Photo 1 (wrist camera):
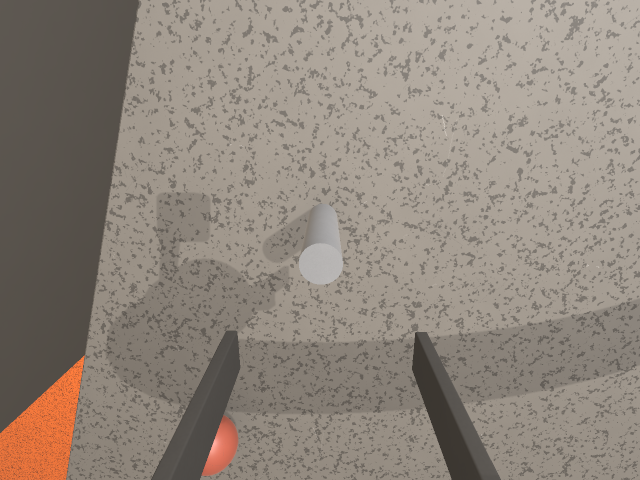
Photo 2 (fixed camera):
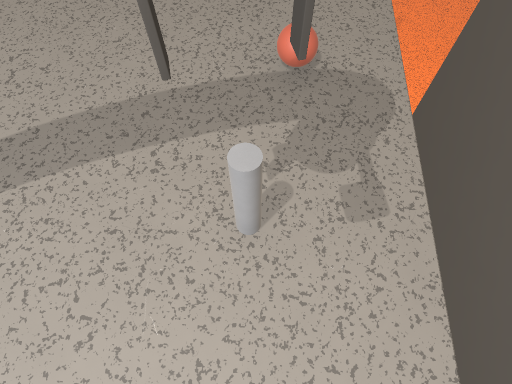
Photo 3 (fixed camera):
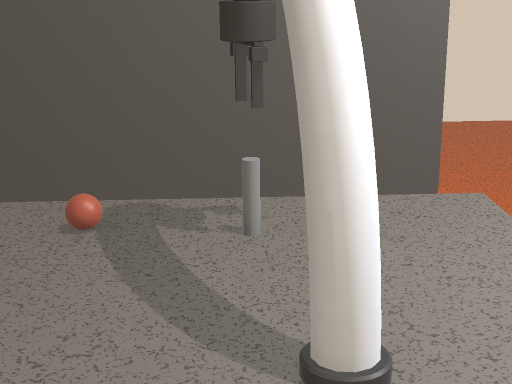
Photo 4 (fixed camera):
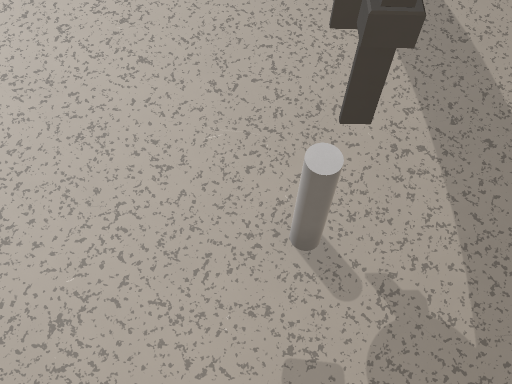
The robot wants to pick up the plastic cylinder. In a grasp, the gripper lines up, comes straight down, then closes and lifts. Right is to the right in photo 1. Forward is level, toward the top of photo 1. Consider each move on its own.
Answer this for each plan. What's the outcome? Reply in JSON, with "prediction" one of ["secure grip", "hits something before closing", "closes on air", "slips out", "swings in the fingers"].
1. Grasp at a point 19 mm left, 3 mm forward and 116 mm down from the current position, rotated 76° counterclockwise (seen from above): {"prediction": "slips out"}
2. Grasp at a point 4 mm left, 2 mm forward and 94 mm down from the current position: {"prediction": "secure grip"}
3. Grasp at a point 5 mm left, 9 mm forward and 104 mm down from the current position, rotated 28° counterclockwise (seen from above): {"prediction": "secure grip"}
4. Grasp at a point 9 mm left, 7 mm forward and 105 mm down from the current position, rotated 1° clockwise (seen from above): {"prediction": "secure grip"}
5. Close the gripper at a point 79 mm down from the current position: {"prediction": "closes on air"}
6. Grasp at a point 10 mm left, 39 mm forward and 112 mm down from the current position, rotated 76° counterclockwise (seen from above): {"prediction": "hits something before closing"}
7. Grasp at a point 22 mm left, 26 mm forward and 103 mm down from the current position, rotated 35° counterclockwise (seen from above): {"prediction": "closes on air"}
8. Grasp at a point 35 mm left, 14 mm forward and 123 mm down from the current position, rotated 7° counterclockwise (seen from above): {"prediction": "hits something before closing"}
